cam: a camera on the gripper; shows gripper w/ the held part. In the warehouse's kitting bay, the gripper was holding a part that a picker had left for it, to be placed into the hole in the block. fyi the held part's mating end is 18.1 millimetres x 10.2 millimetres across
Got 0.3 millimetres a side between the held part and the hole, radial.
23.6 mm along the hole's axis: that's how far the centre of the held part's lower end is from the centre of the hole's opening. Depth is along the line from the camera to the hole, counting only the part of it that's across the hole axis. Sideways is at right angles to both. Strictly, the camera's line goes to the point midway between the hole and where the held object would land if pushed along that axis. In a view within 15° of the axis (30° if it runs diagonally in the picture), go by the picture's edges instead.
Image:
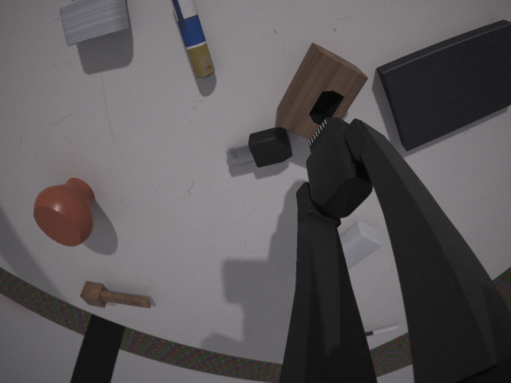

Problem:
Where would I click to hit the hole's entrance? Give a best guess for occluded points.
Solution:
[325, 107]

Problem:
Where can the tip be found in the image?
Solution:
[327, 135]

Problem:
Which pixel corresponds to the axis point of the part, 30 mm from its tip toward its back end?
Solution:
[342, 181]

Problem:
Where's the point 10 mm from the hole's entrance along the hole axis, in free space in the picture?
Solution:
[329, 116]

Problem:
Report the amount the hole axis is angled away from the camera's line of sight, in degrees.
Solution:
25°

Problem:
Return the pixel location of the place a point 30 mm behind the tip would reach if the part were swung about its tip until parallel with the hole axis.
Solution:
[342, 181]

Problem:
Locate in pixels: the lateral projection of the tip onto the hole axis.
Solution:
[335, 131]

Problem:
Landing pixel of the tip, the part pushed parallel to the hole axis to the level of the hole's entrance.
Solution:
[318, 111]

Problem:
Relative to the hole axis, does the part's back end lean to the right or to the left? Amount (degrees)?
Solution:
0°

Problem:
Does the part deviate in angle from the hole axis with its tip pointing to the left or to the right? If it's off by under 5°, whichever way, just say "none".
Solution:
none

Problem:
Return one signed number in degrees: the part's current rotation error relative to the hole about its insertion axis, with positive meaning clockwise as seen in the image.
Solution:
4

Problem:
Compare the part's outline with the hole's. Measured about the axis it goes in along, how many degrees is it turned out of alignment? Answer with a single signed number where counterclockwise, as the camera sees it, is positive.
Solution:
-4 degrees

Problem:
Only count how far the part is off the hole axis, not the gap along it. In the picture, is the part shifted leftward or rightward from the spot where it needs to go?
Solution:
It's shifted leftward.
